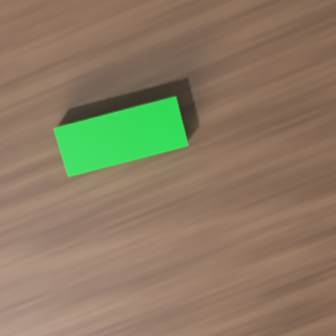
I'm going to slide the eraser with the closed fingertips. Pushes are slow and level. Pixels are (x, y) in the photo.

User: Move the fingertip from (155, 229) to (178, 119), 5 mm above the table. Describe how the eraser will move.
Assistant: It slides, and turns counterclockwise by about 30° (seen from above).
